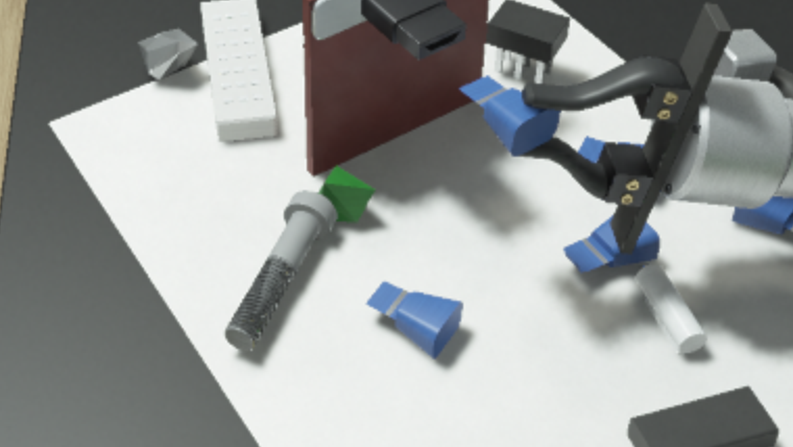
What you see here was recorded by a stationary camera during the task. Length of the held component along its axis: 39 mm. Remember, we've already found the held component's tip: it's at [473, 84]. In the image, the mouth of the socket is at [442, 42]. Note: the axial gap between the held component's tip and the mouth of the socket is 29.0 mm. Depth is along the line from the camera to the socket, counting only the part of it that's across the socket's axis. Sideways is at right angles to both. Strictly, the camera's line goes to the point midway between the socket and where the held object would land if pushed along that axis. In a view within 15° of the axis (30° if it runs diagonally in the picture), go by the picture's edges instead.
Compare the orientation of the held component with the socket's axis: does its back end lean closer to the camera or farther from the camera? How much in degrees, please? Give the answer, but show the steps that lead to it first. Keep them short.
If it were straight, the held component would be seen about 56° from end-on
It's seen about 58° from end-on
Its back end leans 58 - 56 = 2° farther from the camera, so its leading end points closer to the camera
Answer: farther, 2 degrees

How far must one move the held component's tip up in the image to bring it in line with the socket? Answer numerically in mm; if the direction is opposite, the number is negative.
5.2

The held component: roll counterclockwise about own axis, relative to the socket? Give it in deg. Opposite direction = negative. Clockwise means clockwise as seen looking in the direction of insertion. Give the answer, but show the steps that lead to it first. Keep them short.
Across its leading end, its midline runs from [459, 90] to [486, 78]
Matched to the socket, that would run from [459, 91] to [486, 76]
So it's rolled about 5° clockwise
Answer: -5

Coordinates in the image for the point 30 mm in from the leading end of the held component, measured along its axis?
[521, 120]

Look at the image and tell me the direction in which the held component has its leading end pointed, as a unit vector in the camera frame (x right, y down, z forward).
[-0.55, -0.53, 0.65]

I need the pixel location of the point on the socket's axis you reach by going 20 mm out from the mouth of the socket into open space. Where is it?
[470, 65]

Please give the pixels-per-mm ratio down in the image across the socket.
2.2

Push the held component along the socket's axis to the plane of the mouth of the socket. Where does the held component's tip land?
[433, 49]
